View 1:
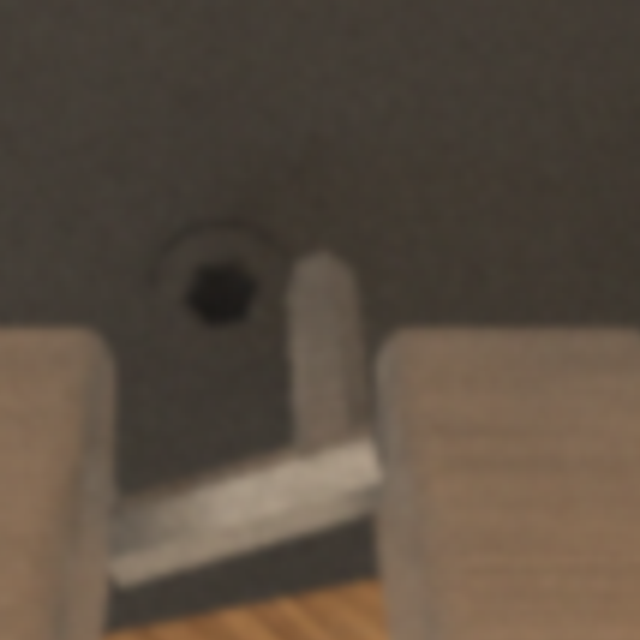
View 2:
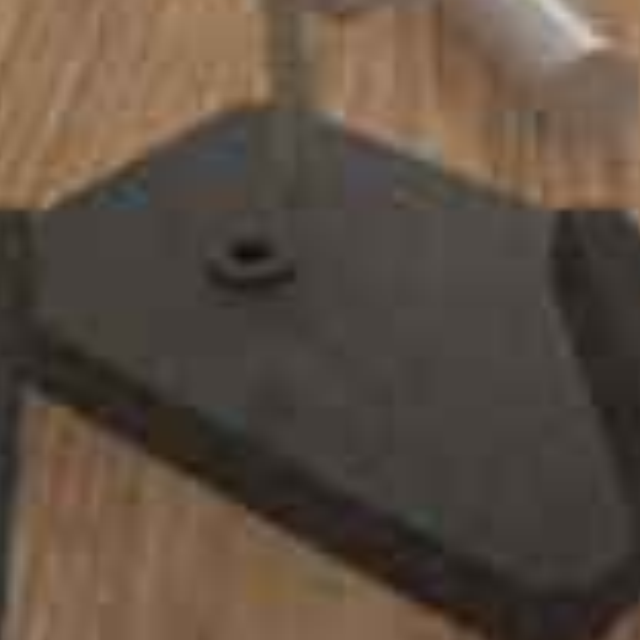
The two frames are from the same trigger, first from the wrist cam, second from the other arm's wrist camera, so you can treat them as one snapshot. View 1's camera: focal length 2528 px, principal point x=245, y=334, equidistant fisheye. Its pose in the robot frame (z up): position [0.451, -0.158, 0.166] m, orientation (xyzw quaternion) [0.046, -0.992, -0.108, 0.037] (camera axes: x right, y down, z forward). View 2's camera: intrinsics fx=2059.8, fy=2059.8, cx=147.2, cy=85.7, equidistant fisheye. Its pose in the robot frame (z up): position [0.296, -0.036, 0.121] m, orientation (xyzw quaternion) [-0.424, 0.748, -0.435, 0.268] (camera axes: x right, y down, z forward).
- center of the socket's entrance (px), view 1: x=222, y=297
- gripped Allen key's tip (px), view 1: x=320, y=282
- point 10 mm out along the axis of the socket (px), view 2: x=249, y=162
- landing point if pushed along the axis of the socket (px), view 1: x=309, y=259

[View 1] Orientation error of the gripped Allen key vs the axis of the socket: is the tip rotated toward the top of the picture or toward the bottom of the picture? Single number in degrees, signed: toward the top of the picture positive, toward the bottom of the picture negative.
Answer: 4.9

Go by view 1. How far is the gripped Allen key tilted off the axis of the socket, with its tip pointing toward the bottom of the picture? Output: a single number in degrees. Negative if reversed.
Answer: -4.9

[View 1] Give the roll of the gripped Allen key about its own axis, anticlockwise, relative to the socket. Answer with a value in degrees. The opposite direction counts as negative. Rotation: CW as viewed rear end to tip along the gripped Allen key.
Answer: 6.8

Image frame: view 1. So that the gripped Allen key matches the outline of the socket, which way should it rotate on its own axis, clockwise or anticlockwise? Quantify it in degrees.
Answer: clockwise, 6.8 deg

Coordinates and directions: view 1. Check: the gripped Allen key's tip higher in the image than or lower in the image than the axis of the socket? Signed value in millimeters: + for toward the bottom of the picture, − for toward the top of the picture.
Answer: -2.4

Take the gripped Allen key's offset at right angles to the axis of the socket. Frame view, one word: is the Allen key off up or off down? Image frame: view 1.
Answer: up
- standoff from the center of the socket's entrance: 7.3 mm

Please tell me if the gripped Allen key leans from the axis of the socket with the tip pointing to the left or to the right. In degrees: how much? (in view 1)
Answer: right, 3.6 deg

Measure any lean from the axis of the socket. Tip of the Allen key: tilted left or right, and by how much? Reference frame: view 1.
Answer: Right by 3.6°
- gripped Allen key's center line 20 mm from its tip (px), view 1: x=331, y=389
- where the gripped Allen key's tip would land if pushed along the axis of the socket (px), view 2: x=304, y=266
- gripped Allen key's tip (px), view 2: x=305, y=202

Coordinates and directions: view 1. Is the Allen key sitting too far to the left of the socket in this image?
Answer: No

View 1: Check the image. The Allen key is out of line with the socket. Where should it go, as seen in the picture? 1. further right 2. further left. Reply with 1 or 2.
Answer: 2
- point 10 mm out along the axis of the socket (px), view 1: x=231, y=331
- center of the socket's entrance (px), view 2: x=250, y=250
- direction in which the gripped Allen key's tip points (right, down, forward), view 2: [0.14, 0.87, 0.47]
